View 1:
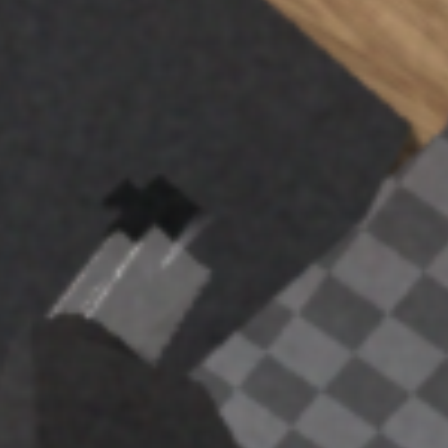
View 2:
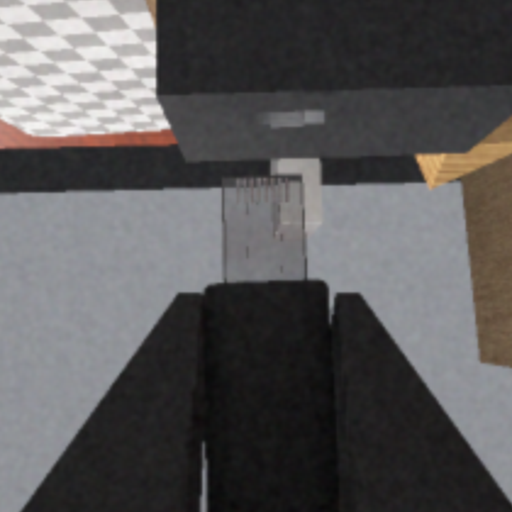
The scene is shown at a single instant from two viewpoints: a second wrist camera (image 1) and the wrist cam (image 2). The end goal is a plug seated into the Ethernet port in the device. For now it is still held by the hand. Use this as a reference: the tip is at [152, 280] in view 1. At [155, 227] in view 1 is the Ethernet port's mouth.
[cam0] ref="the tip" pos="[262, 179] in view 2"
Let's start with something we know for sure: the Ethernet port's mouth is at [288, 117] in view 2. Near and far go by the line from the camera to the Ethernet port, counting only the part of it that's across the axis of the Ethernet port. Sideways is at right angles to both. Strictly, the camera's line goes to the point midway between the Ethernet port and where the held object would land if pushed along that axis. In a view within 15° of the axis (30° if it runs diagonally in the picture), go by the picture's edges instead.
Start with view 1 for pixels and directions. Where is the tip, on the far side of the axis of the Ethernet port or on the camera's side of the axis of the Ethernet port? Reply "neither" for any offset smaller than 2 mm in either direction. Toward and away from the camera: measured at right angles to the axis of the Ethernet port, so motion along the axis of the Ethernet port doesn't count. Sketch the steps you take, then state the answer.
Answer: View 1: tip at [152, 280], Ethernet port at [155, 227]
View 2: tip at [262, 179], Ethernet port at [288, 117]
Let g be the gap along the axis, d the offset away from view 1's camera, and s the offset to the right in view 1
s ≈ 2.7 mm
In view 1 it looks 4.0 mm out along the axis: 0.7 g + 0.72 d - 0.01 s = 4.0
In view 2 it looks 8.9 mm out along the axis: 0.96 g - 0.02 d - 0.26 s = 8.9
Solving: g = 9.9 mm, d = -4.0 mm
Answer: Camera's side
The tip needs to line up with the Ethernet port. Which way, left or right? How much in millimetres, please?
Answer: Left, 2.7 mm
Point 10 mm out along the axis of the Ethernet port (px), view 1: [111, 288]
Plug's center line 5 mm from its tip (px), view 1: [129, 313]
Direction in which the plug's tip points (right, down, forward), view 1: [0.37, -0.44, 0.82]
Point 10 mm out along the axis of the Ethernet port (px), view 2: [290, 181]
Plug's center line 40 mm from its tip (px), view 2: [272, 475]
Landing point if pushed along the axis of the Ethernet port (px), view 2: [260, 114]
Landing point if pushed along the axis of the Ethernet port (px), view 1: [194, 219]
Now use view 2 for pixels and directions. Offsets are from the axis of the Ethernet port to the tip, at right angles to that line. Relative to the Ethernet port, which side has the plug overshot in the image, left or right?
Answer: Left
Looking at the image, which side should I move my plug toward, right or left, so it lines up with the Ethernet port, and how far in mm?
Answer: Right, 4.2 mm
